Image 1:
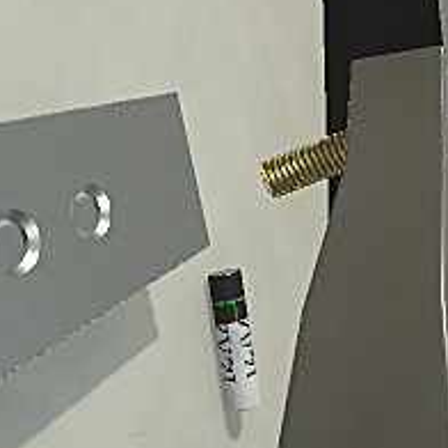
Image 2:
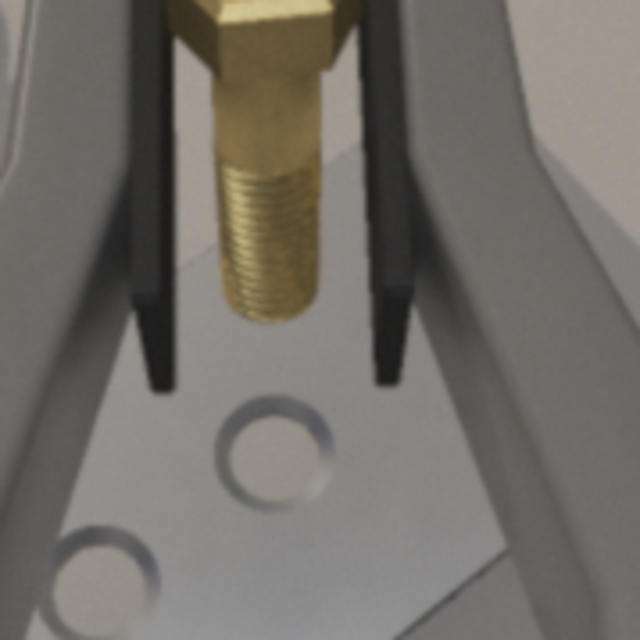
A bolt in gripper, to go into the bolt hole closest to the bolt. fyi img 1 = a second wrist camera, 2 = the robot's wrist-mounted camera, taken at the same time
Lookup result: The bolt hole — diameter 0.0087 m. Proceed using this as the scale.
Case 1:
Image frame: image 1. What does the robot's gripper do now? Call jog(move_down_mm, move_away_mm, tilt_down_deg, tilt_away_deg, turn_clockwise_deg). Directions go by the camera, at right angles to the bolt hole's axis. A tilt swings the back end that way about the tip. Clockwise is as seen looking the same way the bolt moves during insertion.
jog(1.5, -0.8, 13, -7, 0)
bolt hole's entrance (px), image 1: (91, 211)
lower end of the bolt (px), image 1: (268, 179)
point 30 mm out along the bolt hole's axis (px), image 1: (223, 193)
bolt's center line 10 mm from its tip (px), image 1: (315, 161)
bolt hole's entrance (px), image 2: (274, 453)
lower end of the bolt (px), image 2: (270, 285)
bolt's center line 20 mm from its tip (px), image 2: (266, 119)
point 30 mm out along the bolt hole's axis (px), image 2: (271, 347)
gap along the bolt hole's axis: 40 mm
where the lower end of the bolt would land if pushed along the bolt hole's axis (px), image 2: (274, 436)
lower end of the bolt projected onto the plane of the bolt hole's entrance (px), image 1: (93, 204)
